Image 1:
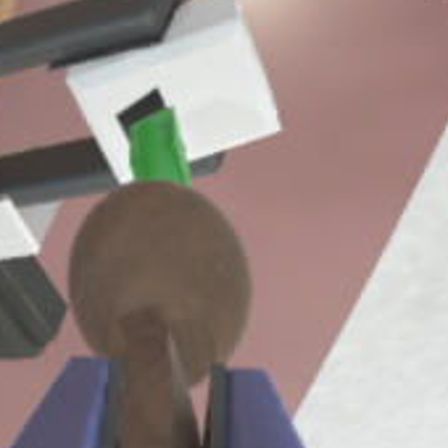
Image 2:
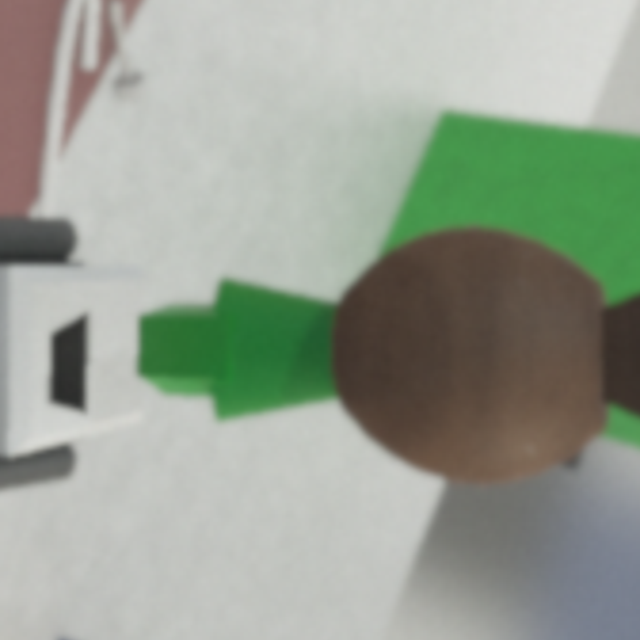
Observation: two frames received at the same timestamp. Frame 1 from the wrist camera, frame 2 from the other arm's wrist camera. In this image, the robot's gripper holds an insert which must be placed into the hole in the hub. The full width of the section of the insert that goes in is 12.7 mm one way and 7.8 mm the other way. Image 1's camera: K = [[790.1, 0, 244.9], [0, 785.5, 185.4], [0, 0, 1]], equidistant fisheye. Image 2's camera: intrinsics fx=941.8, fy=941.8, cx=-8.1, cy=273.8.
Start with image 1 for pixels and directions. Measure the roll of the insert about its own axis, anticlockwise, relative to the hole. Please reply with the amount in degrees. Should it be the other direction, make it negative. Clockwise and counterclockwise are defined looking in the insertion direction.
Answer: -8.7
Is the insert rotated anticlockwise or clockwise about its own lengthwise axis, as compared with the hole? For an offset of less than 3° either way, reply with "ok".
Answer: clockwise
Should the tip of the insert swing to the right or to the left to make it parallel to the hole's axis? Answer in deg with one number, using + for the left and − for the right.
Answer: 0.1
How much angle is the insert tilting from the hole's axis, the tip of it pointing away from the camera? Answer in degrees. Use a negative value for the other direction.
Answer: 3.1
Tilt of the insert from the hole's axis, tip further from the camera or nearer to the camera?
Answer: further
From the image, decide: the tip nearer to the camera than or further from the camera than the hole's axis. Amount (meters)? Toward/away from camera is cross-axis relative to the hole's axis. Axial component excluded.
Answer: 0.004 m nearer
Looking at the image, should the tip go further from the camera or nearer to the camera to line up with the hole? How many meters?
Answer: 0.004 m further
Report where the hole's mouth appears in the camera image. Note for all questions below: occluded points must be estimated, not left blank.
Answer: (148, 127)
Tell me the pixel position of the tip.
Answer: (159, 140)
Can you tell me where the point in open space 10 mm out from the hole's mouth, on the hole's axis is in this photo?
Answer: (148, 157)
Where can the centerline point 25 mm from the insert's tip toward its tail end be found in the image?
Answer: (159, 224)
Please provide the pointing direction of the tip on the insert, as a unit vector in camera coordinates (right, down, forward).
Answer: [-0.09, -0.54, 0.84]
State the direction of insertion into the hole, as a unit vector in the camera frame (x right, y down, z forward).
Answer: [-0.09, -0.58, 0.81]
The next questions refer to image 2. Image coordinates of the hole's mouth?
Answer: (69, 365)
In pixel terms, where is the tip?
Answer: (150, 347)
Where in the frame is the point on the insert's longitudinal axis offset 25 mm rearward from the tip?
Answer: (338, 350)
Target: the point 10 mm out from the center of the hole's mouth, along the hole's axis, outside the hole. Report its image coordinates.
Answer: (131, 371)
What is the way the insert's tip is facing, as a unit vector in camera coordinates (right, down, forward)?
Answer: [-0.78, 0.03, 0.62]
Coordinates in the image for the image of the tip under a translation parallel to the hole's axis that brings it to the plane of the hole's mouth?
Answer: (83, 341)
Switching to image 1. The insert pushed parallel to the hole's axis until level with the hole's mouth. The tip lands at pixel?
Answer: (159, 108)
